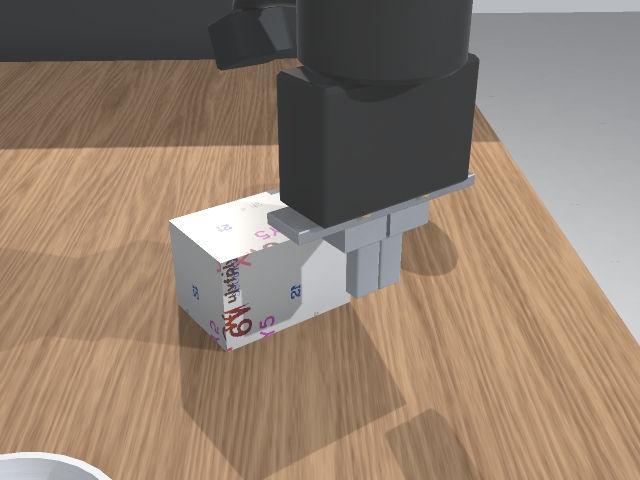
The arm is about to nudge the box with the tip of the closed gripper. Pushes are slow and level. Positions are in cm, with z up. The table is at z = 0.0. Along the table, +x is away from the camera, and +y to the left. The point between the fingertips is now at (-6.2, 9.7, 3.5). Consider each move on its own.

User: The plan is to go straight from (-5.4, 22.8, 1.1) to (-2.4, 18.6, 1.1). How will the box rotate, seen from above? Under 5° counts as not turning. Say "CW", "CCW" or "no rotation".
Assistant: CW

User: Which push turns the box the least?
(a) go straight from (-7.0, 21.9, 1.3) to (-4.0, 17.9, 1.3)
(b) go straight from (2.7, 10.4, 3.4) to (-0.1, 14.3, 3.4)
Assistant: (a)

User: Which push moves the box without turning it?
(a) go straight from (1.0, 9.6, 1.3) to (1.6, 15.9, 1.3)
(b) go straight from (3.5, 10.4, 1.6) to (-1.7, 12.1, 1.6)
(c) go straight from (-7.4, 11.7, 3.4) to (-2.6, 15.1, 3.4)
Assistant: (c)

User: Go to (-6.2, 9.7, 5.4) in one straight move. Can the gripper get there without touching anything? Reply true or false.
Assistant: true

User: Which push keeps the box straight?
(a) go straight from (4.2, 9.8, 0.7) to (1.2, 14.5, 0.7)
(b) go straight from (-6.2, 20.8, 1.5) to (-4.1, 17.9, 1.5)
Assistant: (b)
